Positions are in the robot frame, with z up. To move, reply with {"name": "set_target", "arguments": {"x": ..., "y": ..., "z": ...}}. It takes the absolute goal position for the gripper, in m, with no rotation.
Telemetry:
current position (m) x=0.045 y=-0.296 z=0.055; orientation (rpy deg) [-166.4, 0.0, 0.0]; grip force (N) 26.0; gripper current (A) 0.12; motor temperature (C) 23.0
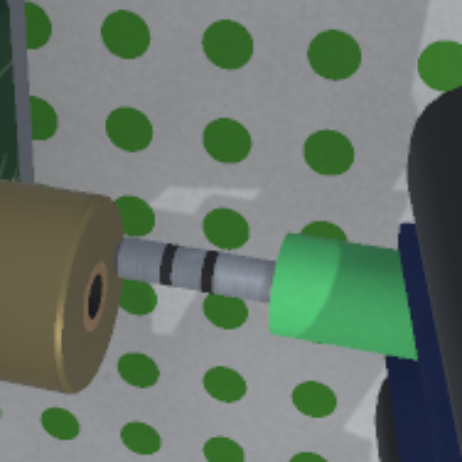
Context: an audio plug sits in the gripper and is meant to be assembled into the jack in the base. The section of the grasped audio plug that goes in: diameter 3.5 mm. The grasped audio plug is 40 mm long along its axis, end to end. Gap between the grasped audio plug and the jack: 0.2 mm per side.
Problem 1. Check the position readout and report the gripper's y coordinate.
-0.296 m
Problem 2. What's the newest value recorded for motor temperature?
23.0 C
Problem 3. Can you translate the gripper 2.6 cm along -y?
{"name": "set_target", "arguments": {"x": 0.045, "y": -0.322, "z": 0.055}}
